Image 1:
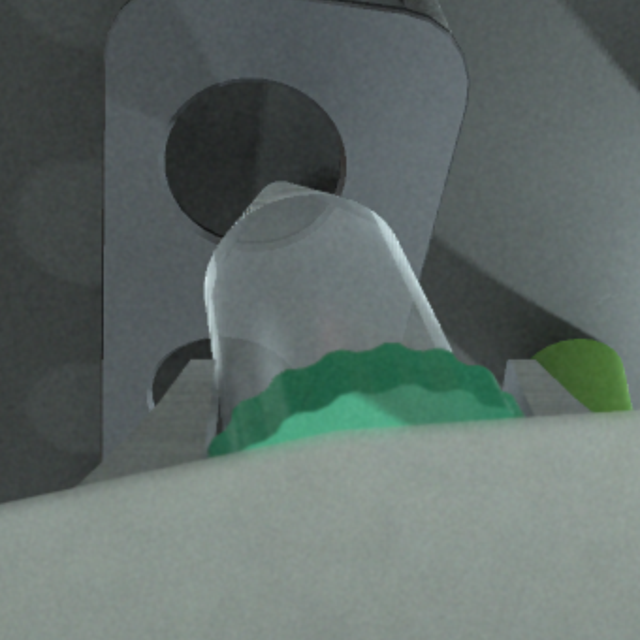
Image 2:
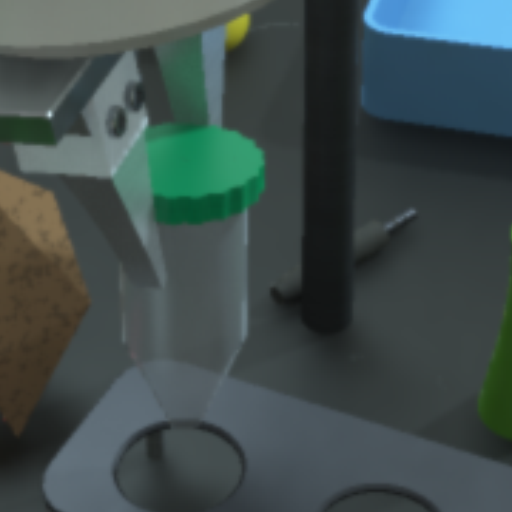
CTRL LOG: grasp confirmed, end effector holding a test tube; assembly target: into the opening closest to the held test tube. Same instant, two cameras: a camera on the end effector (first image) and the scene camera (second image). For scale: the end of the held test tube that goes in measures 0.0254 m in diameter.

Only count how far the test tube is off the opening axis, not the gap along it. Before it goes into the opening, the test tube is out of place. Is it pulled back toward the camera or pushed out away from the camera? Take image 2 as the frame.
Pushed out

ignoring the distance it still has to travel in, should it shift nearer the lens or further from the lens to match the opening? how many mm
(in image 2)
nearer the lens, 3.7 mm

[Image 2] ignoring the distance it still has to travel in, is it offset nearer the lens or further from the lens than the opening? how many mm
further from the lens, 3.7 mm

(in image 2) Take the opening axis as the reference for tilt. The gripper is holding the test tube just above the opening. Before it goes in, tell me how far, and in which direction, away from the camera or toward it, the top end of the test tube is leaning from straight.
8 degrees, away from the camera

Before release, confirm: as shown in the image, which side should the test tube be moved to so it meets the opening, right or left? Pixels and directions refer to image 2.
Left

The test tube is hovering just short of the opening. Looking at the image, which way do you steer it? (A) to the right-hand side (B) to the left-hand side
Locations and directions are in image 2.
B

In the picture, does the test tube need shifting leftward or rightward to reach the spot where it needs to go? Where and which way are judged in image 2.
It needs shifting leftward.

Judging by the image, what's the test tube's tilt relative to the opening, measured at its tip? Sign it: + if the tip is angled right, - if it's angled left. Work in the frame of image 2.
-2°

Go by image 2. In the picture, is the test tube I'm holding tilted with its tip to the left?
Yes
